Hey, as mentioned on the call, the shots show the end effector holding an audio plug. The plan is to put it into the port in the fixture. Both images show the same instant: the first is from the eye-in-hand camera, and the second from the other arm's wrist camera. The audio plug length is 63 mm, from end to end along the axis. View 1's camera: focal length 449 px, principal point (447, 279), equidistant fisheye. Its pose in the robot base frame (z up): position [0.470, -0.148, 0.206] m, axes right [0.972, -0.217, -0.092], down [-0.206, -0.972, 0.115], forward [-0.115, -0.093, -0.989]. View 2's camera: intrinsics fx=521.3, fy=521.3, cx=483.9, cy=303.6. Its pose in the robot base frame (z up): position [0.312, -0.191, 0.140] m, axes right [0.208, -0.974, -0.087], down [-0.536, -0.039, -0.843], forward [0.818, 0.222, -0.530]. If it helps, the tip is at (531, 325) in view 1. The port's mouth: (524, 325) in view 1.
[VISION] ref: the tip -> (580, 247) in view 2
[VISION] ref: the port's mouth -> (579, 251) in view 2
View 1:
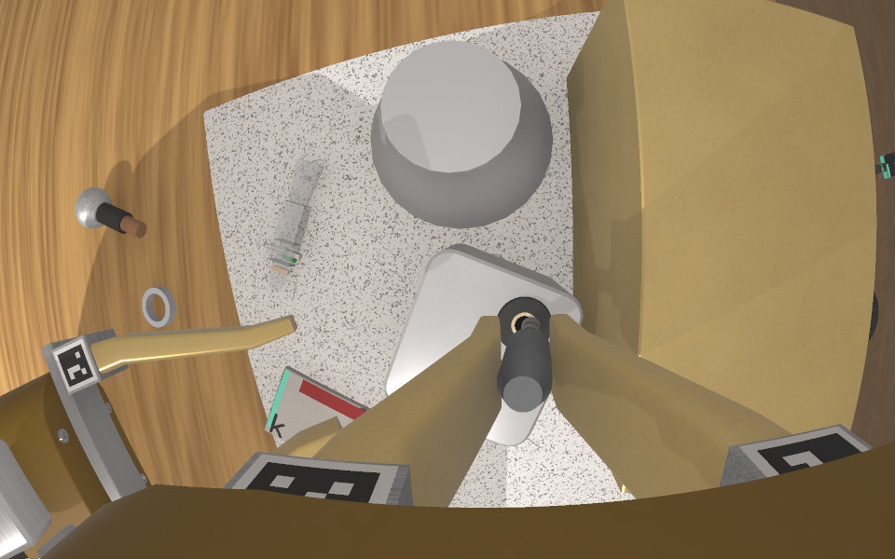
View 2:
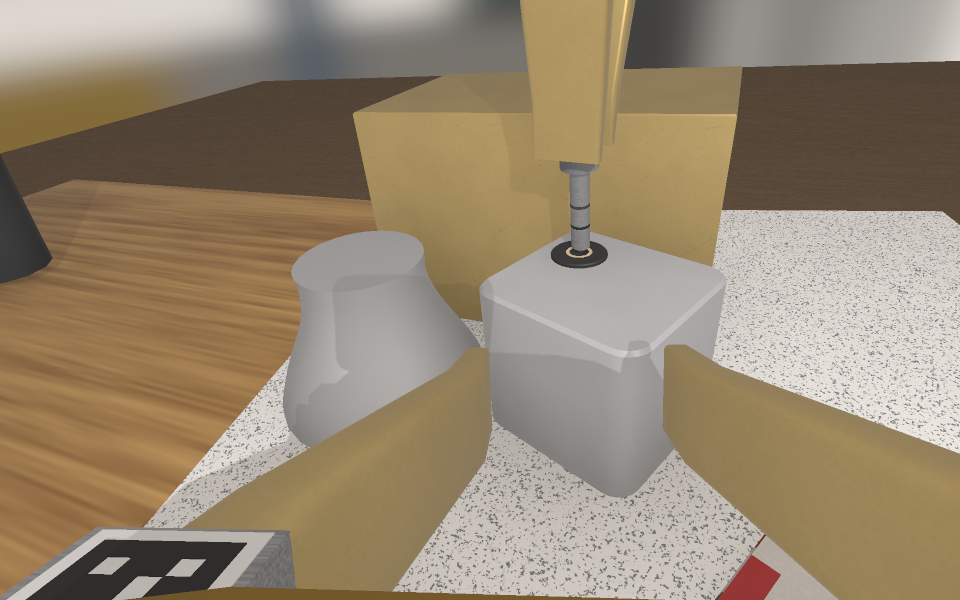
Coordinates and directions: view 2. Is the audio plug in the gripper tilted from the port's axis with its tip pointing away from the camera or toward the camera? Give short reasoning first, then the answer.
Tip at (580, 247)
20 mm back along its center line: (579, 195)
If it were straight, that would be at (581, 192)
The difference has a component of 2.5 px toward the camera
At about 1.12 px/mm, that's 2.5 / 1.12 = 2.2 mm
Its tail end leans asin(2.2 / 20) = 6° that way, so its tip points away from the camera
=> away
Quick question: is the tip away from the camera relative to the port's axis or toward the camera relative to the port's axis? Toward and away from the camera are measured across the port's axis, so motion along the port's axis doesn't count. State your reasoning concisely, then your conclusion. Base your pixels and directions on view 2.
View 2: tip at (580, 247), port at (579, 251)
View 1: tip at (531, 325), port at (524, 325)
Let g be the gap along the axis, d the offset away from view 2's camera, and s the offset to the right in view 2
s ≈ 0.6 mm
In view 2 it looks 1.3 mm out along the axis: 0.89 g + 0.45 d = 1.3
In view 1 it looks 2.1 mm across the axis (right is positive): 1.0 d - 0.09 s = 2.1
Solving: g = 0.4 mm, d = 2.2 mm
=> away
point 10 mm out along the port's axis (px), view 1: (526, 332)
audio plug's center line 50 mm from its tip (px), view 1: (525, 373)
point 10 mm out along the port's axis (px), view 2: (579, 224)
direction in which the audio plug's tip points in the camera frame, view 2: [0.13, 0.78, 0.62]
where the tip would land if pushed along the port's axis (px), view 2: (580, 248)
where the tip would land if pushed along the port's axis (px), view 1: (531, 325)
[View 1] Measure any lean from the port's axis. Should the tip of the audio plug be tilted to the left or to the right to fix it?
The tip should be tilted to the left.
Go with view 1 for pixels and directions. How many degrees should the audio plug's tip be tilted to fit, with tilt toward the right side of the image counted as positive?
-7°
